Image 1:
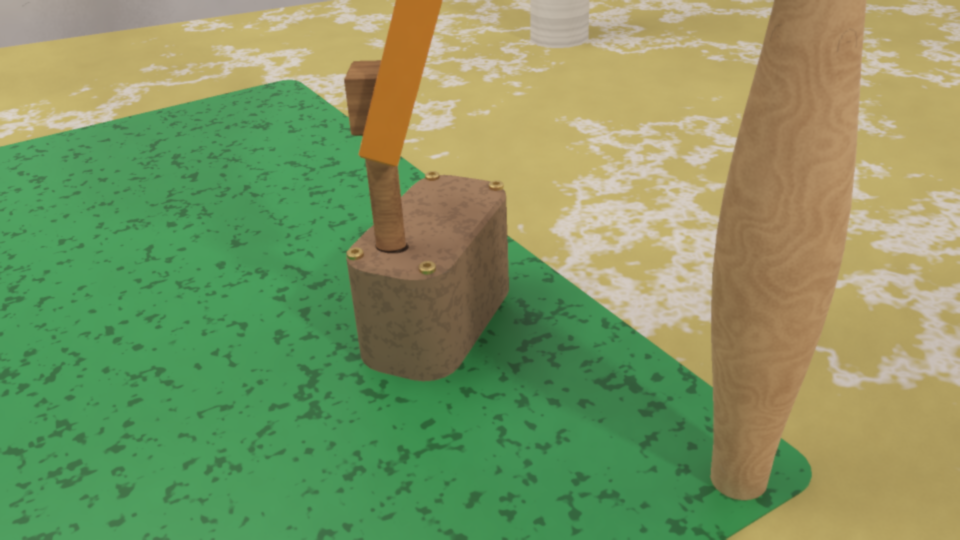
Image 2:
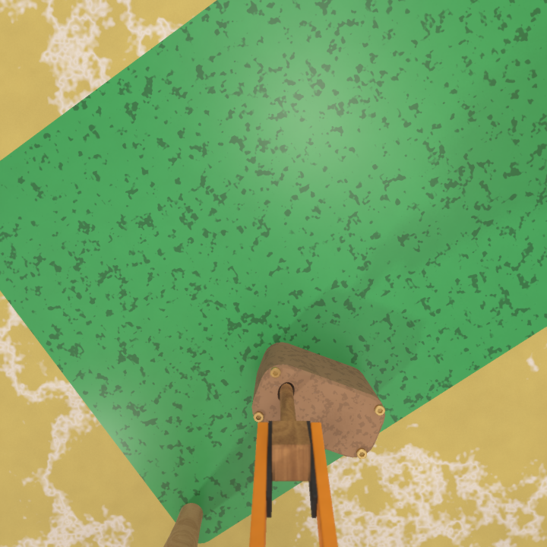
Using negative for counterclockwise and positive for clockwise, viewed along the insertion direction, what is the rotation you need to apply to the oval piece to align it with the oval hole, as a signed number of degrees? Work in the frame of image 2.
+21°
